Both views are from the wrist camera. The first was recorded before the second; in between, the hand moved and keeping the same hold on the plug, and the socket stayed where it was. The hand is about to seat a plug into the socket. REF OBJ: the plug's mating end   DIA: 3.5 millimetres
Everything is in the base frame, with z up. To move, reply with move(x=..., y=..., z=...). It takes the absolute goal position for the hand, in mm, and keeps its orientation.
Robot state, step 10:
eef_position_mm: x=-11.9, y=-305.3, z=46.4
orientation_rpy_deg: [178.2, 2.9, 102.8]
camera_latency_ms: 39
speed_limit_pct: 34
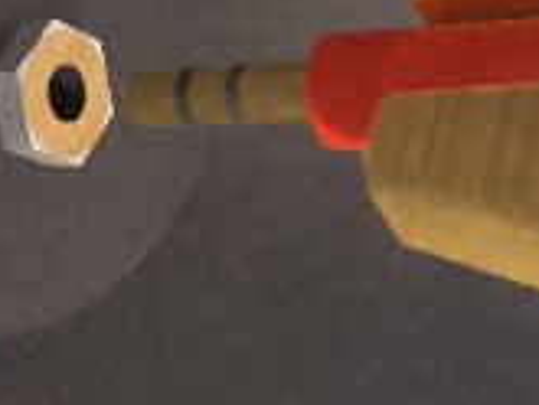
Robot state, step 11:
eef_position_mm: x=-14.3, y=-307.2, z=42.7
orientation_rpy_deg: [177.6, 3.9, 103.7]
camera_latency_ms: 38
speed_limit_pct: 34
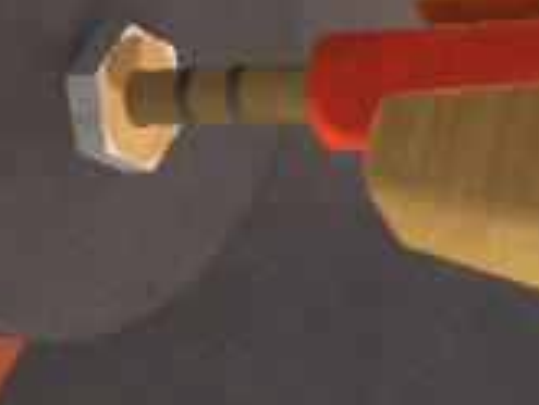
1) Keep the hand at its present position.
move(x=-14.3, y=-307.2, z=42.7)
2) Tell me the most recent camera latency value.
38 ms
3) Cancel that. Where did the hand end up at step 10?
x=-11.9, y=-305.3, z=46.4
